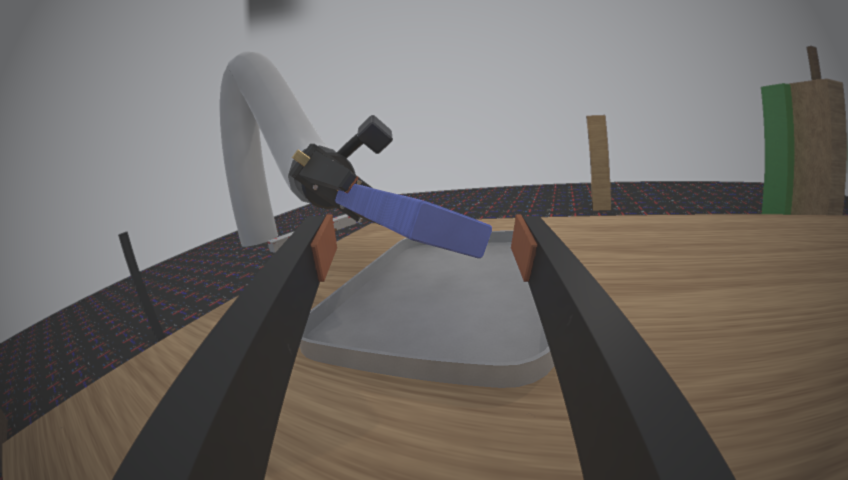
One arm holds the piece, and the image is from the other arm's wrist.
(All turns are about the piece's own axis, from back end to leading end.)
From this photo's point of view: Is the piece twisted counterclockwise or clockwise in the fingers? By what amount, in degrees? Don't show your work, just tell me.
Counterclockwise, 17 degrees

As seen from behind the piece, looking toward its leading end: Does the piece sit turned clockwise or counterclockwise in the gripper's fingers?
Clockwise

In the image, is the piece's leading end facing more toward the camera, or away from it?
Toward

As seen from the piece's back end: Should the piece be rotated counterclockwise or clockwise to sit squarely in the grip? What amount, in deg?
Counterclockwise, 17 degrees
